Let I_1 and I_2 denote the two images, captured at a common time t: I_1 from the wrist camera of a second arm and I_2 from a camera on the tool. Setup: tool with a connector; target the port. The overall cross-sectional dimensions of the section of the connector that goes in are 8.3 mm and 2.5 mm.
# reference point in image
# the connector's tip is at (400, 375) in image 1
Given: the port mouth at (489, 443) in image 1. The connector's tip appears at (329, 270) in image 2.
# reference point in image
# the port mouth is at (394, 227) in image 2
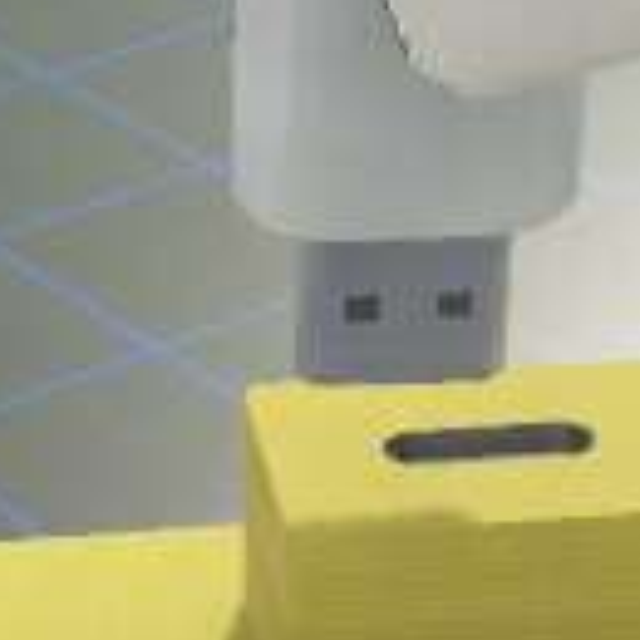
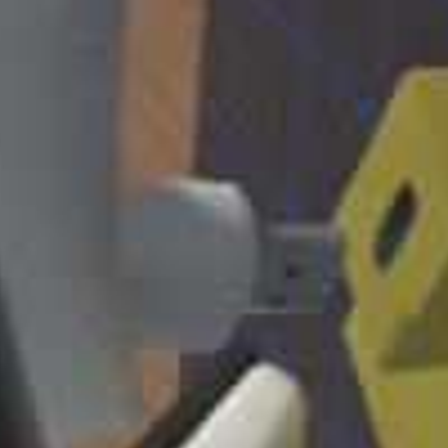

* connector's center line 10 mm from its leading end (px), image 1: (408, 130)
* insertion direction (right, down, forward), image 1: [0.00, 0.84, 0.54]
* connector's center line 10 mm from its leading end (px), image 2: (183, 269)
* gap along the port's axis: 4 mm
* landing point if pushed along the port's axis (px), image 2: (379, 265)
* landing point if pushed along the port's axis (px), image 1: (397, 455)
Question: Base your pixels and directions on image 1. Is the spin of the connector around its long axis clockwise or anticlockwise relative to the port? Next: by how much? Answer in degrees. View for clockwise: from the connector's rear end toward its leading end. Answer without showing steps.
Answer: anticlockwise, 0.1°
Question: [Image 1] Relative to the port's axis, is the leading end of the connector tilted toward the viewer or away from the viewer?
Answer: toward
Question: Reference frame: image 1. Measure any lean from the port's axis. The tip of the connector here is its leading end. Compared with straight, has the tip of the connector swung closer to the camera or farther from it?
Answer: closer
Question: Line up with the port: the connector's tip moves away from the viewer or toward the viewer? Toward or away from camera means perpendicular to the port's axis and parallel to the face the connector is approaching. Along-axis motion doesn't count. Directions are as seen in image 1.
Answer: away
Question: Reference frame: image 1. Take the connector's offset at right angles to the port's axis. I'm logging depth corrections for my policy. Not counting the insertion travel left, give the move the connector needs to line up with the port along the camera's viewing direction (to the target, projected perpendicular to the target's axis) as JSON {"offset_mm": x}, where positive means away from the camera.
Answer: {"offset_mm": 1}
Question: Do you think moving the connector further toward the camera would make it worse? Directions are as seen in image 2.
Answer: No
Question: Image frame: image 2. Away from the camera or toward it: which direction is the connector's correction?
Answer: Toward the camera.
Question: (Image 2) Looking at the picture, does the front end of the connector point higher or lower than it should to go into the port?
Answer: lower
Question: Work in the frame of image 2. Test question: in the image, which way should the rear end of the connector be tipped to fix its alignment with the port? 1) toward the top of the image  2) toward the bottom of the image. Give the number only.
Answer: 2
